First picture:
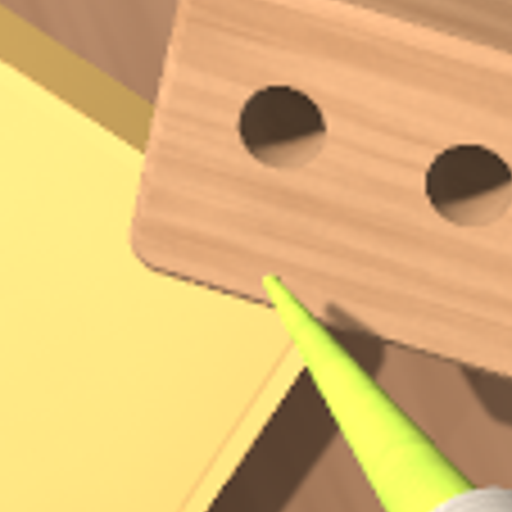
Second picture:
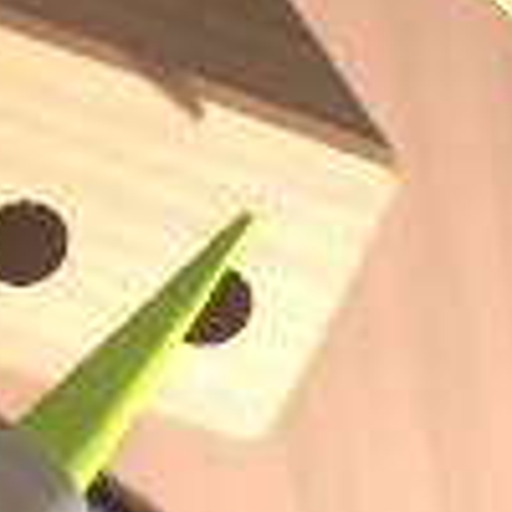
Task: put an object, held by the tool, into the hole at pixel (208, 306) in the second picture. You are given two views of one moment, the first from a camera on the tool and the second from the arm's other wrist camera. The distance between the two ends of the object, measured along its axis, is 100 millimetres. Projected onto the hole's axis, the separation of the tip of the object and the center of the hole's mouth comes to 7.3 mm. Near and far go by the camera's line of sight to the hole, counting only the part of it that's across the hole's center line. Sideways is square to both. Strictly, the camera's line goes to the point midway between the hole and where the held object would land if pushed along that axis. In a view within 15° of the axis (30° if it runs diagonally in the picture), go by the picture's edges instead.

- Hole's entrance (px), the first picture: (282, 128)
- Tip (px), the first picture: (271, 282)
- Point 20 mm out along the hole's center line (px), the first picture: (224, 219)
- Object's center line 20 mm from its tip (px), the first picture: (339, 377)
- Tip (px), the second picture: (246, 219)
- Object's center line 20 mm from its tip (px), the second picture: (165, 318)
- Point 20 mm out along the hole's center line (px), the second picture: (255, 424)
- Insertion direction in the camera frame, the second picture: [0.00, -0.48, 0.88]
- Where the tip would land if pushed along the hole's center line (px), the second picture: (228, 183)
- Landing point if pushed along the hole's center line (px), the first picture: (289, 247)
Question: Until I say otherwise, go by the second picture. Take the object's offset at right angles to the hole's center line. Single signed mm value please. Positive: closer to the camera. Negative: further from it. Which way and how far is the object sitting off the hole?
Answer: 10.2
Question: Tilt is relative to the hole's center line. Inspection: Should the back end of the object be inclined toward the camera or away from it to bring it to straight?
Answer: The back end should be inclined 15° away from the camera.
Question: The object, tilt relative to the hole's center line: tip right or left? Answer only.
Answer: Right
